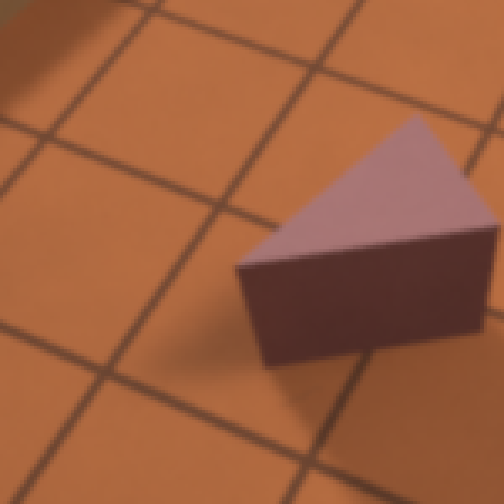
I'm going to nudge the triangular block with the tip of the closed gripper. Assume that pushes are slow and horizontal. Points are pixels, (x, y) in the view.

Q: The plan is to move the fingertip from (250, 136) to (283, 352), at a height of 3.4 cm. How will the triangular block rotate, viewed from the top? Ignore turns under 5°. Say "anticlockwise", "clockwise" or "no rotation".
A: anticlockwise
